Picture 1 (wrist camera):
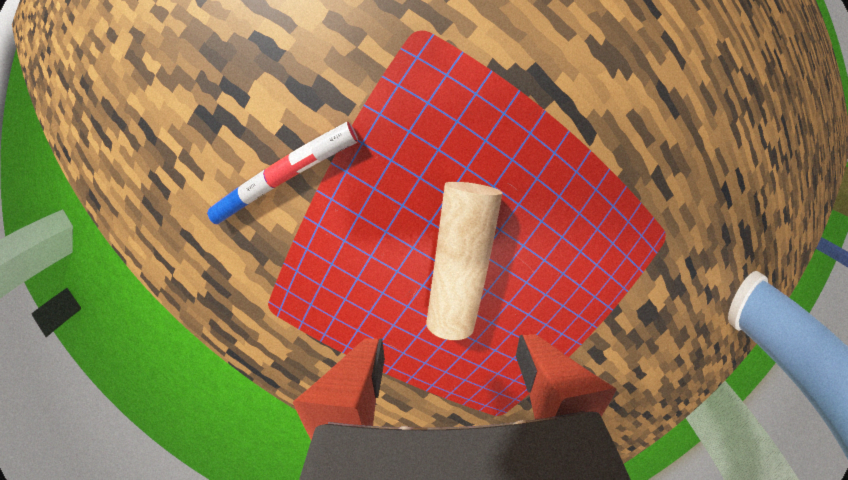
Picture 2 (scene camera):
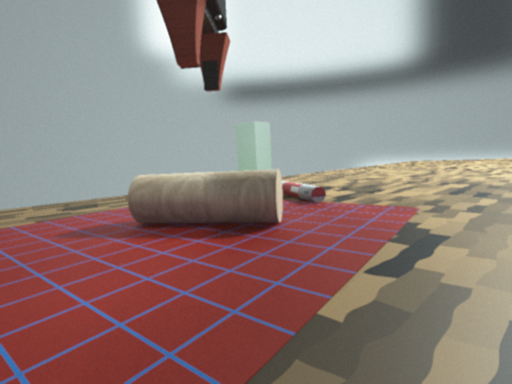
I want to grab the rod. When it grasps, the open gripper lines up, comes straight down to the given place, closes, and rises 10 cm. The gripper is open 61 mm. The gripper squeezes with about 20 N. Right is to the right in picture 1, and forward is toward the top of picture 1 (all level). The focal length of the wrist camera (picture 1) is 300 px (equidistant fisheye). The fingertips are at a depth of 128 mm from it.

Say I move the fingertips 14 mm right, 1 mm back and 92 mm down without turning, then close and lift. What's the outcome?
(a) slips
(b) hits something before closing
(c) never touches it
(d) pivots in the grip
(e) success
e

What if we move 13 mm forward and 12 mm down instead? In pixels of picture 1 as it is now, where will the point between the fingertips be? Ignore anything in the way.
[451, 310]

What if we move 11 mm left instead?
[426, 349]
